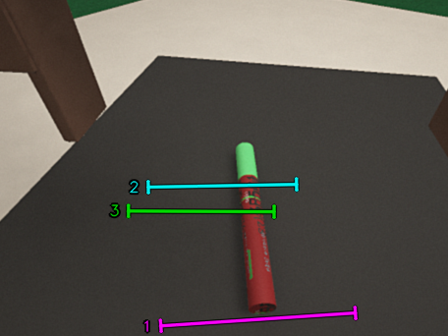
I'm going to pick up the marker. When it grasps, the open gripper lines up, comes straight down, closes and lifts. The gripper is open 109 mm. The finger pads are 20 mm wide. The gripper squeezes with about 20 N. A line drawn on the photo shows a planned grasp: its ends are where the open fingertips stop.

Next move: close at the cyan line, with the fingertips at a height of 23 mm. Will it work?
No
